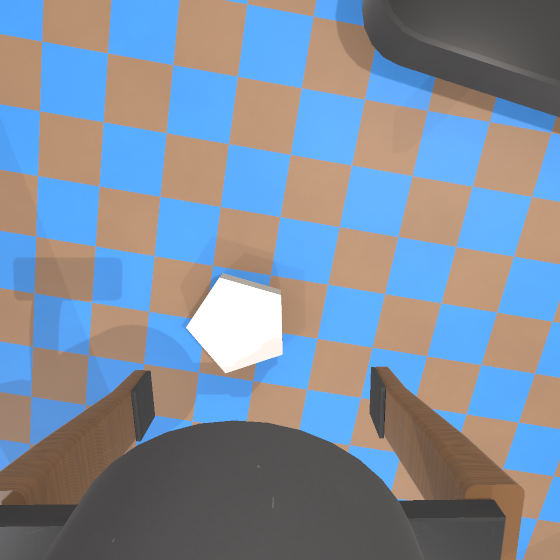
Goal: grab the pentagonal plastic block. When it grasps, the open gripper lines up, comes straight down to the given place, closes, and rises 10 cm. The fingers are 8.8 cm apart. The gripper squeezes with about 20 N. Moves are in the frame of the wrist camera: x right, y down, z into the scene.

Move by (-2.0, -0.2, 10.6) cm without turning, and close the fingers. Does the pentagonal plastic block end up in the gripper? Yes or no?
Yes

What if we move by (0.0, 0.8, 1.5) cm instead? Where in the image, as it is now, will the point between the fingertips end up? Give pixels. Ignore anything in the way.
(262, 401)

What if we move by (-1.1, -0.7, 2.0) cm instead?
(238, 363)
